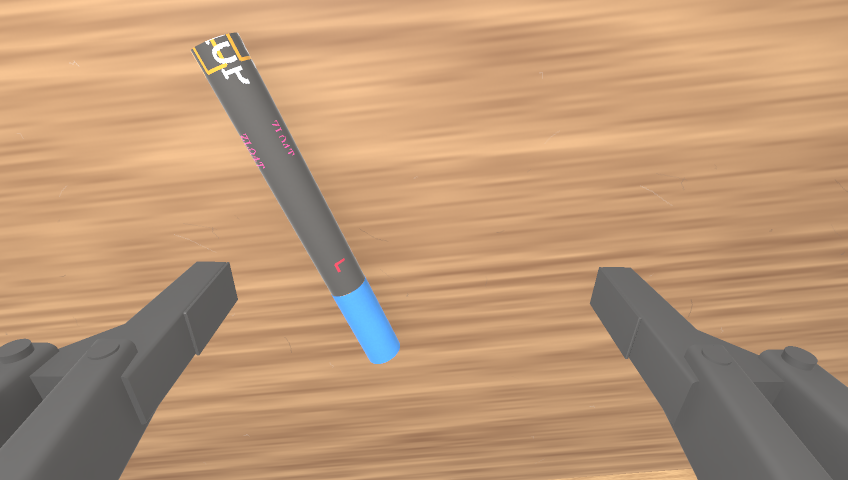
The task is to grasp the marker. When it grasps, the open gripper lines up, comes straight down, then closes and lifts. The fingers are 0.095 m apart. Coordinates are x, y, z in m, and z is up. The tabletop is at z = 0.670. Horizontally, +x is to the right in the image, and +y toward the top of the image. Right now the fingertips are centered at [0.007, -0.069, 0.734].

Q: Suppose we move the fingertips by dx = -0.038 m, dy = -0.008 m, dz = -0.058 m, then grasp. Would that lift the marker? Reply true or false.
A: true

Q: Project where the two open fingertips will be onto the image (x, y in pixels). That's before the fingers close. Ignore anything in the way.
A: [203, 218] and [440, 222]

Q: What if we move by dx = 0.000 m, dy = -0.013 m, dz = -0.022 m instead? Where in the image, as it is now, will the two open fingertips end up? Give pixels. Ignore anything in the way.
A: [270, 279] and [560, 282]

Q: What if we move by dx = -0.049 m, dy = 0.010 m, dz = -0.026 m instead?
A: [99, 208] and [409, 213]

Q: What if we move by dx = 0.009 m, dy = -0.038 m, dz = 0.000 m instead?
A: [291, 386] and [599, 388]

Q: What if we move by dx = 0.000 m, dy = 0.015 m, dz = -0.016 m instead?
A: [246, 205] and [582, 211]
